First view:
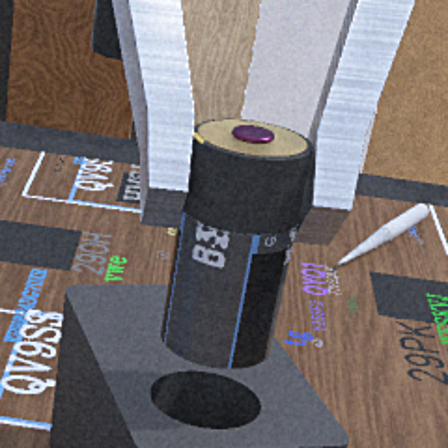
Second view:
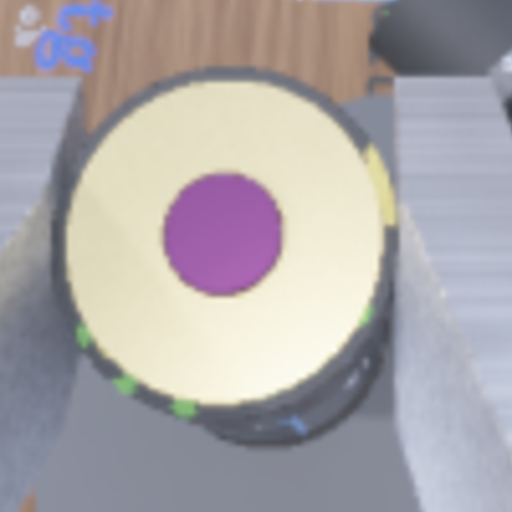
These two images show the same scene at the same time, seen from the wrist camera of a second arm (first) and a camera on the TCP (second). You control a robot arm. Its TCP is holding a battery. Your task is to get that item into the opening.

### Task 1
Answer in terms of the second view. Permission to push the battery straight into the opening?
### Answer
Yes. It's lined up and straight, so slide it straight in.
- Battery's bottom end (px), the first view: (215, 342)
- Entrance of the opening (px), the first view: (205, 398)
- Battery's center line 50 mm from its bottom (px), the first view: (252, 137)
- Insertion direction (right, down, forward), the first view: [-0.09, 0.86, 0.50]
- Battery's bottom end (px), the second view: (262, 307)
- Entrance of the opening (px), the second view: (271, 321)
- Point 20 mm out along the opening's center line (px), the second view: (260, 302)
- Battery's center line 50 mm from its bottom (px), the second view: (224, 235)
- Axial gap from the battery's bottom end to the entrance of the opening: 15.4 mm
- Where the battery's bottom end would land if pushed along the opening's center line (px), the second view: (270, 322)
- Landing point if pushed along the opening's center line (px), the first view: (205, 398)
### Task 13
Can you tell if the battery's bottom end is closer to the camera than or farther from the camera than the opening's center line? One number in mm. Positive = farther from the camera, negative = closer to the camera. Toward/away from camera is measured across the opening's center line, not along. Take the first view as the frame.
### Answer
0.1
